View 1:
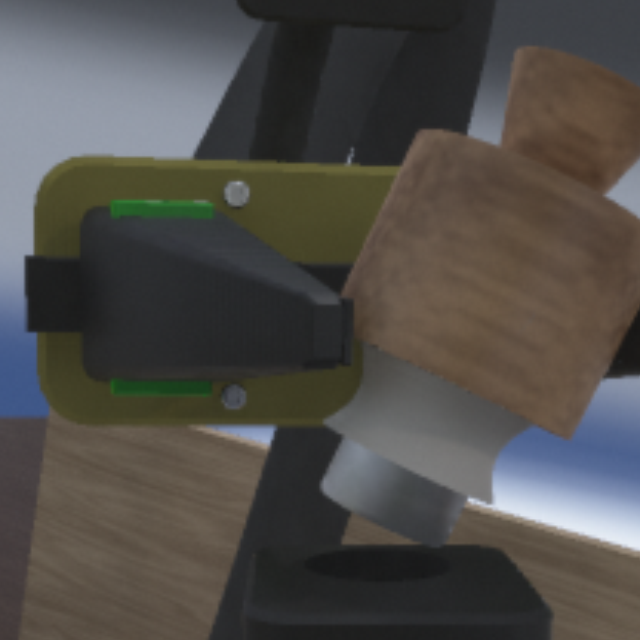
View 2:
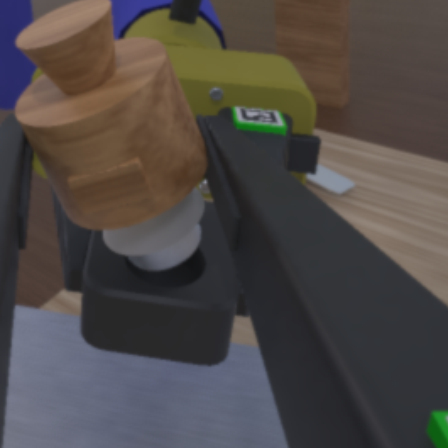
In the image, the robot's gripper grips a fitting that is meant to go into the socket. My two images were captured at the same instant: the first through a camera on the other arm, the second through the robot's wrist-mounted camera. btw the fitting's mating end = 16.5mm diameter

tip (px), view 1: (380, 518)
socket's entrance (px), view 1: (378, 564)
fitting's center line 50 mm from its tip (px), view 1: (574, 126)
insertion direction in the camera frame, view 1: [0.00, 0.98, 0.20]
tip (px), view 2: (165, 243)
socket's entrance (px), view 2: (164, 258)
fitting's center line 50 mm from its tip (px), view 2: (72, 42)
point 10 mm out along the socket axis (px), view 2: (168, 220)
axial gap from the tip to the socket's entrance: 5.3 mm
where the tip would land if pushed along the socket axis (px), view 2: (163, 263)
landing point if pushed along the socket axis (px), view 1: (380, 561)
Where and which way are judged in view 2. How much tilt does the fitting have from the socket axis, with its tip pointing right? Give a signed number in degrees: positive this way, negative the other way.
25
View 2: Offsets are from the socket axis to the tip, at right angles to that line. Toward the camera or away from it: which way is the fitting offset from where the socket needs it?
Toward
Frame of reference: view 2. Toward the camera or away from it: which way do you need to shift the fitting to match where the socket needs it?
Away
